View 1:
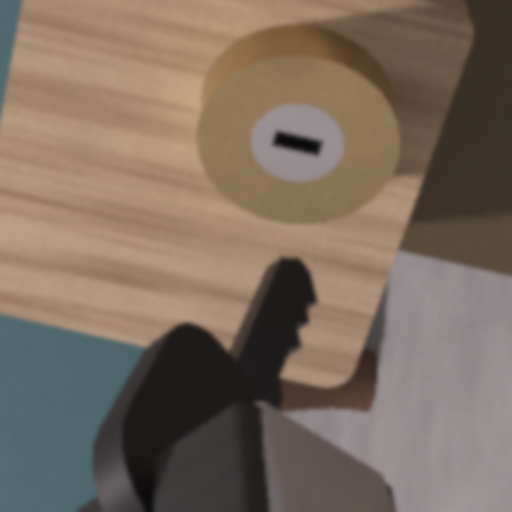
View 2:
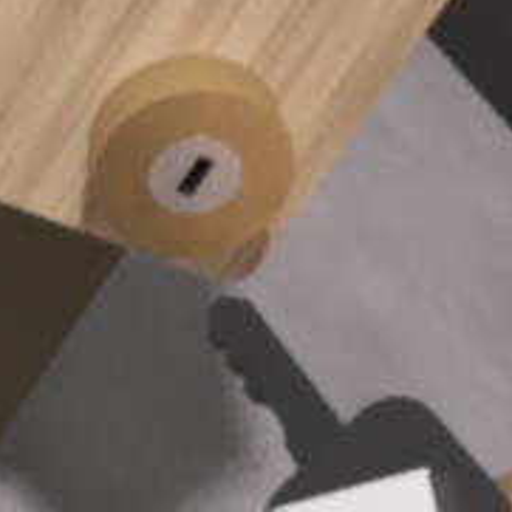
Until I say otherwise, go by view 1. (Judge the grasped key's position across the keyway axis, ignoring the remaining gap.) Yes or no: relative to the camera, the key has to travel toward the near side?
Yes
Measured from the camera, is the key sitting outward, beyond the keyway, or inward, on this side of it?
Outward
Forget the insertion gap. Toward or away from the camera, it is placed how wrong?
Too far away from the camera
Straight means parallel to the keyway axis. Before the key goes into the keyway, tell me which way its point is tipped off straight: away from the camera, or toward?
Away
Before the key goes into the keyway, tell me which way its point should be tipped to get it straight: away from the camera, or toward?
Toward
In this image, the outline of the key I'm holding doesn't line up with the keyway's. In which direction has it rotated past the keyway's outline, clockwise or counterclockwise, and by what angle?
Clockwise, 33°.
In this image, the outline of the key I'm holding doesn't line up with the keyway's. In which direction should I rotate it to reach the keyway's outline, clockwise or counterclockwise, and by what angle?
Counterclockwise, 33°.
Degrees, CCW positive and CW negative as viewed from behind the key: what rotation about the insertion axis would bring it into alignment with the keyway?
33°
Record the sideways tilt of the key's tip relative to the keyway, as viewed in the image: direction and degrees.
Right, 13°
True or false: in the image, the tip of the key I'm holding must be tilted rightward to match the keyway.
False
